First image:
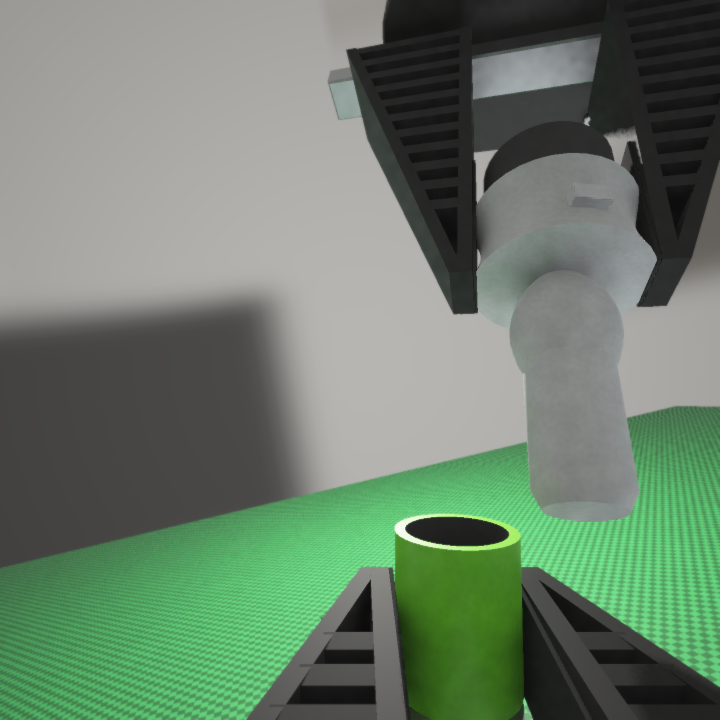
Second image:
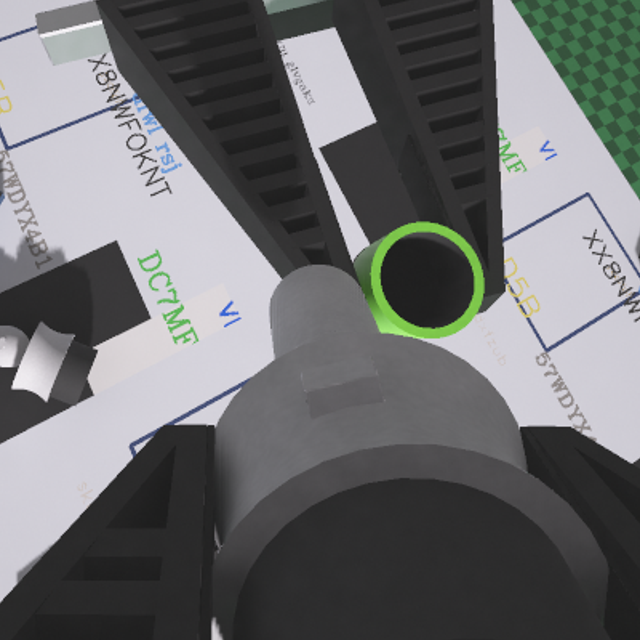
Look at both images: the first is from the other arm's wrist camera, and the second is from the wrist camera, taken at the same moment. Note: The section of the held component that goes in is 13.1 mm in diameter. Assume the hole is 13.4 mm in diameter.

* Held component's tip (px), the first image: (585, 512)
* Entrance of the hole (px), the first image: (455, 529)
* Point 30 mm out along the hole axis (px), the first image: (452, 303)
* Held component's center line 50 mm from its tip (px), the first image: (552, 231)
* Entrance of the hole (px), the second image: (427, 279)
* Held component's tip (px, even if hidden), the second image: (315, 302)
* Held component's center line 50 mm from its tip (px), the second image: (398, 605)
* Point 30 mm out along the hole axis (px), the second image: (502, 259)
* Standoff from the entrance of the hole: 2.5 mm
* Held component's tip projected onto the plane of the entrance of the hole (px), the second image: (313, 303)
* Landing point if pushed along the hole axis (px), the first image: (585, 531)

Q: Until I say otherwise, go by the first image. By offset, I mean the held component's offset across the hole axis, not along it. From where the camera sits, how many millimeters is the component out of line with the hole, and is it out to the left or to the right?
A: 16.0 mm, to the right

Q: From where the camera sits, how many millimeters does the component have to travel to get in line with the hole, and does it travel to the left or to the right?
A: 16.0 mm, to the left

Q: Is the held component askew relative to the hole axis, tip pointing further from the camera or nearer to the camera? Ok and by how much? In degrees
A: Nearer, 27°

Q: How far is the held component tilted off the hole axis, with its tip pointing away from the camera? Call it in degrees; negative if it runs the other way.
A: -27

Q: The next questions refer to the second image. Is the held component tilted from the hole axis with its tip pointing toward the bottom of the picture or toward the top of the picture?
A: Up

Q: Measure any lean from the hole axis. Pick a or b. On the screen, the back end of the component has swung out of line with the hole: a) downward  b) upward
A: a

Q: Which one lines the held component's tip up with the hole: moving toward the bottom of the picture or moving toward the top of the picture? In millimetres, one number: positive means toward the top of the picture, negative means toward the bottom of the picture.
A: 3.3

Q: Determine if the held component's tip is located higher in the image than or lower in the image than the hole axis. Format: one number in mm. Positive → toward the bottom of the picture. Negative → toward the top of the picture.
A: 3.3
